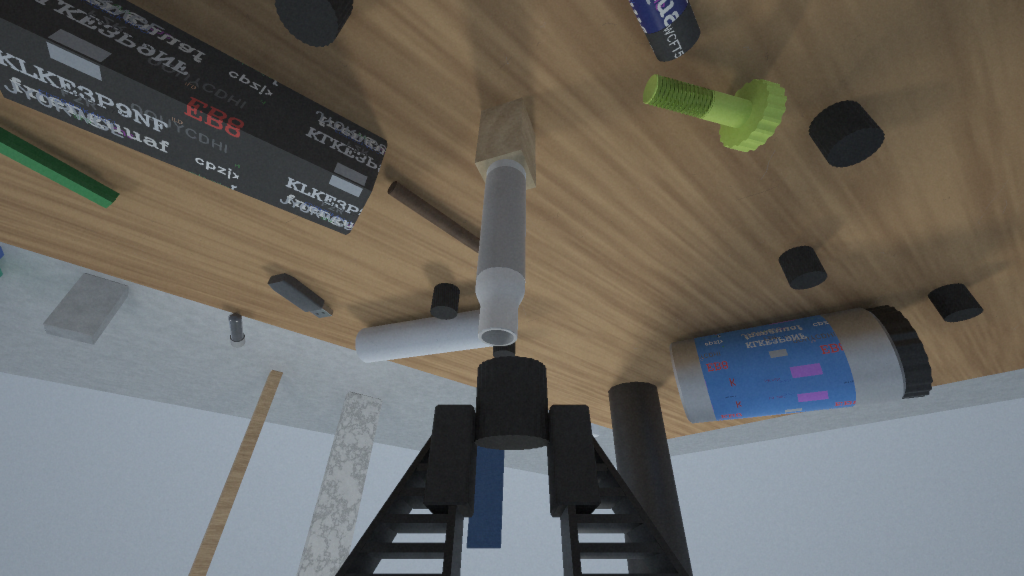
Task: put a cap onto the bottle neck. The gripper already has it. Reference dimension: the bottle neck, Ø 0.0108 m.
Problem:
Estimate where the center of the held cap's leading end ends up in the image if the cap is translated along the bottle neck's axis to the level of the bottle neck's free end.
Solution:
[512, 337]

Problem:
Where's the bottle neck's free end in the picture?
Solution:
[497, 337]

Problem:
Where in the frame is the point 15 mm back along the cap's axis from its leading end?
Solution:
[511, 429]

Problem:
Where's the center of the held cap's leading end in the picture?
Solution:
[511, 369]

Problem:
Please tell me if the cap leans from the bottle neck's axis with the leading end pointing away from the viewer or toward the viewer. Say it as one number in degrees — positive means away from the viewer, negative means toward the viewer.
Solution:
-2

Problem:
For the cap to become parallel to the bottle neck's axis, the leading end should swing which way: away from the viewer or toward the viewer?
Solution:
away

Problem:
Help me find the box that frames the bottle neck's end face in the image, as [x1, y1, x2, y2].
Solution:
[477, 328, 517, 346]
